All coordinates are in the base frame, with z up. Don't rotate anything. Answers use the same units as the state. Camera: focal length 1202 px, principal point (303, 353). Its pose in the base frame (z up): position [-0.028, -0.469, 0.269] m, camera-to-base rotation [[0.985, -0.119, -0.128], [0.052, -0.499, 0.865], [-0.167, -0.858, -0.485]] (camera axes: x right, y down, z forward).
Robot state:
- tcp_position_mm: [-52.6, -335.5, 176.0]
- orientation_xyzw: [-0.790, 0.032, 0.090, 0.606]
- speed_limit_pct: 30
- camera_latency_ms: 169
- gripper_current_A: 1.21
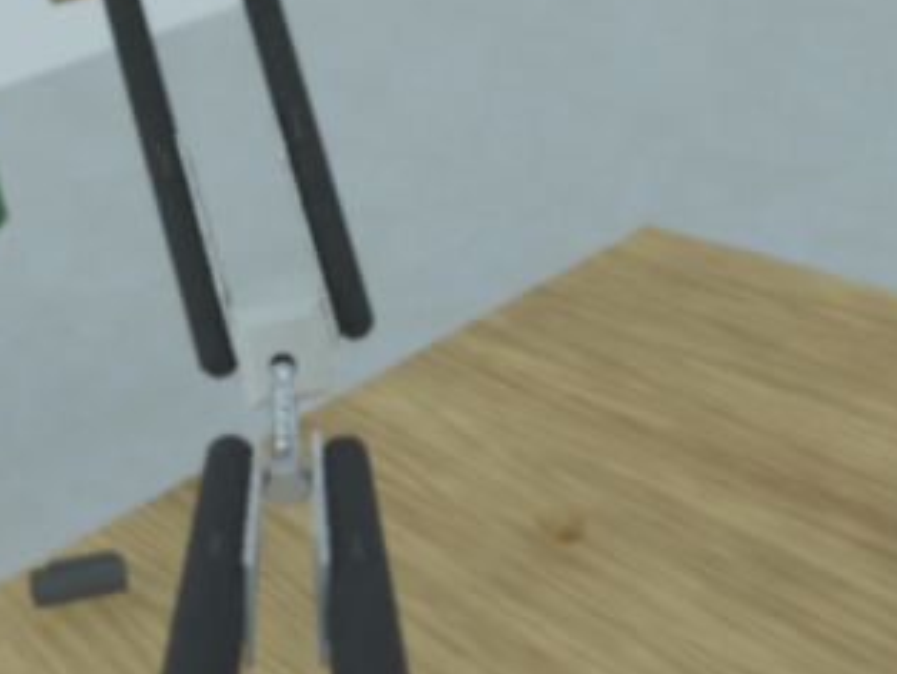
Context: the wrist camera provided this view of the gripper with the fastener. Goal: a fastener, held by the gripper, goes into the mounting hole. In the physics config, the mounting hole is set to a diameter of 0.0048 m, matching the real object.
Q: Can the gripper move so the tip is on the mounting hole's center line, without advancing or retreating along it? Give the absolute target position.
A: [-52.7, -335.8, 174.6]
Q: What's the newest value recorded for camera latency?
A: 169 ms
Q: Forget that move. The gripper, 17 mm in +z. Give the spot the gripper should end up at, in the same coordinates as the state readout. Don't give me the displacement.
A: [-52.6, -335.5, 193.0]
